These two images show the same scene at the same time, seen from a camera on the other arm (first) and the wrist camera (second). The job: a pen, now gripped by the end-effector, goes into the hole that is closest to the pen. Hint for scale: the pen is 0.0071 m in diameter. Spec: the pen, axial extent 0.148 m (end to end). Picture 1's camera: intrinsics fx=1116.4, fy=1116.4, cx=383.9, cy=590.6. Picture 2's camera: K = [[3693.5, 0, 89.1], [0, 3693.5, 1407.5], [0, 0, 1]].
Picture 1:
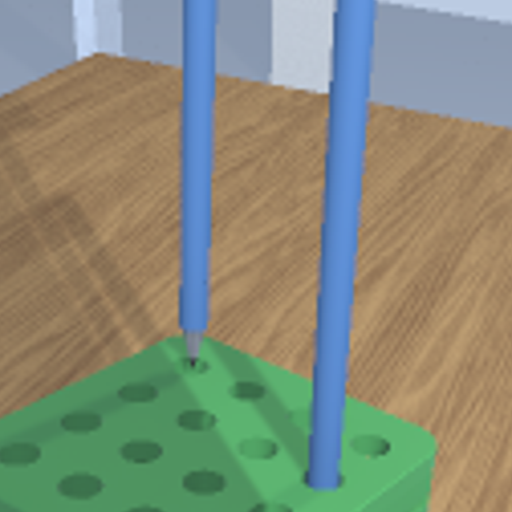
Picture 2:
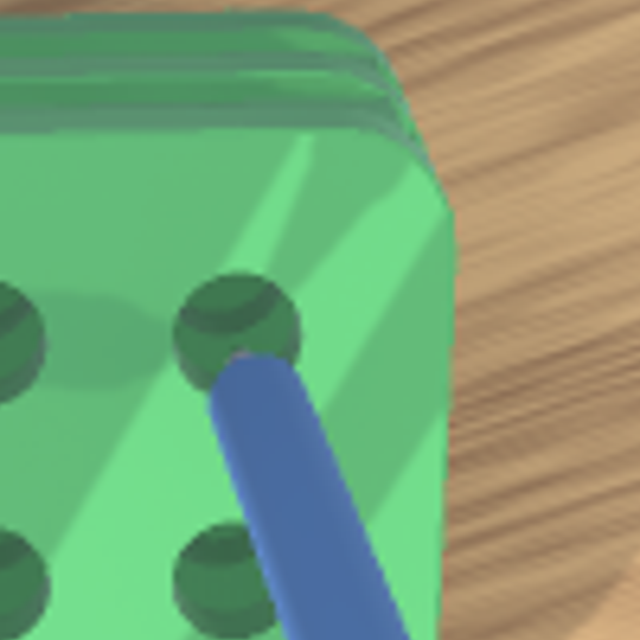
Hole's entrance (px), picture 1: (189, 366)
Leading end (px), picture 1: (192, 366)
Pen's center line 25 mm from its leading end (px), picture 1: (194, 272)
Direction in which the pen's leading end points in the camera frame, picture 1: [-0.12, 0.80, 0.59]
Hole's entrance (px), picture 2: (237, 337)
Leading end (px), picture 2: (238, 352)
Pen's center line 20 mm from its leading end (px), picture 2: (274, 446)
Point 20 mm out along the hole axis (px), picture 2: (259, 432)
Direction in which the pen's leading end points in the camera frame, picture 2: [-0.09, -0.56, 0.82]
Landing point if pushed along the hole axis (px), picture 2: (238, 351)
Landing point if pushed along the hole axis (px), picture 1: (193, 367)
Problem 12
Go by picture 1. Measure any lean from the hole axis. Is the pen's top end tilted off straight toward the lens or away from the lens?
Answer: Away from the lens, 2 degrees.
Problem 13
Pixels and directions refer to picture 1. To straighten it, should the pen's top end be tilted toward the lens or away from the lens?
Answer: Toward the lens, 2 degrees.
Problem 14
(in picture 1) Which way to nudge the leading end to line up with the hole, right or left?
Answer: Left
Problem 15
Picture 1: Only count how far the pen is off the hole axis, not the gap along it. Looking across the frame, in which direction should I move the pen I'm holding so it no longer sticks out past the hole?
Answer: To the left.
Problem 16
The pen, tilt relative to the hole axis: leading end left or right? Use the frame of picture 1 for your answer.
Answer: Left
